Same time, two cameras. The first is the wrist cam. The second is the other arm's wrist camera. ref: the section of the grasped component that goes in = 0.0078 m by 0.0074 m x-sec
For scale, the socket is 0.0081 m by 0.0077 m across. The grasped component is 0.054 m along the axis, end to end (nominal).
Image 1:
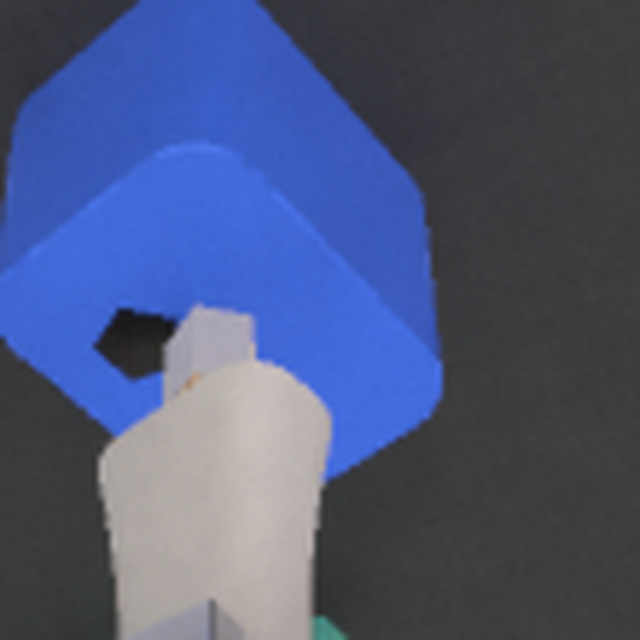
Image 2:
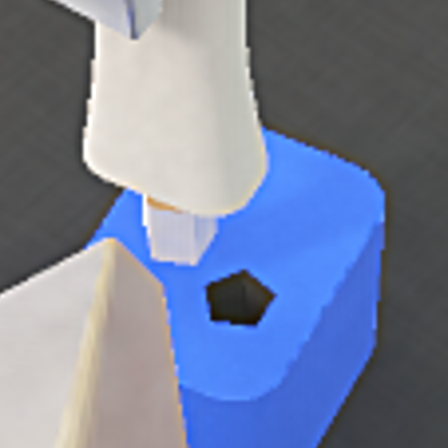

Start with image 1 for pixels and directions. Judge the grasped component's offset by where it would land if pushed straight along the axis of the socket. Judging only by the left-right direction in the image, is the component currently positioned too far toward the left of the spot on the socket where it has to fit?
No

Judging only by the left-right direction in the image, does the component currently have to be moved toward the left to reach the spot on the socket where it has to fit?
Yes

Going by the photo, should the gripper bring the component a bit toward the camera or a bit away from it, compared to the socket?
A bit away from the camera, 5 mm.
